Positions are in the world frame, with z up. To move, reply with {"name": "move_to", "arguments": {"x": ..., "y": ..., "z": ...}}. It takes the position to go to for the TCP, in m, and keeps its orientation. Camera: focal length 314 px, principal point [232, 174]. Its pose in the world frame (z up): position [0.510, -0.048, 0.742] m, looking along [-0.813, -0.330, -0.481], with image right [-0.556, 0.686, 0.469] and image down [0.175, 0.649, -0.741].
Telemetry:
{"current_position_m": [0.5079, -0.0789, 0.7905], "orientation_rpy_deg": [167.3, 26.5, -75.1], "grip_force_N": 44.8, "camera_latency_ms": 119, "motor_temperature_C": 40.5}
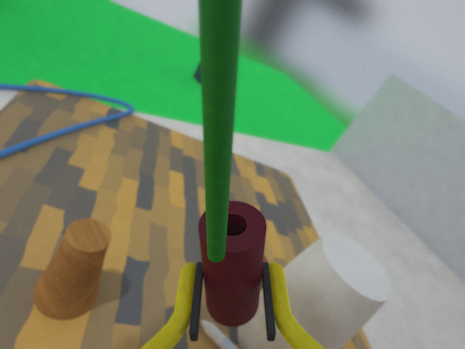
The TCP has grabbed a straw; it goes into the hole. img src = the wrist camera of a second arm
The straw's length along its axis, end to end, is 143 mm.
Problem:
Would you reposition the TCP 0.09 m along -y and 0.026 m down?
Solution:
{"name": "move_to", "arguments": {"x": 0.5079, "y": -0.1689, "z": 0.7645}}

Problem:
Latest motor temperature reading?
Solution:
40.5 C

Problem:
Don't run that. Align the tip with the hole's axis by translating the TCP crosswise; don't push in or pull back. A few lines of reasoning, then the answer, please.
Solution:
Now at [0.5079, -0.0789, 0.7905]
Move by [-0.0115, -0.0051, 0.0033]
x: 0.5079 - 0.0115 = 0.4964
y: -0.0789 - 0.0051 = -0.0840
z: 0.7905 + 0.0033 = 0.7938
Answer: {"name": "move_to", "arguments": {"x": 0.4964, "y": -0.0840, "z": 0.7938}}
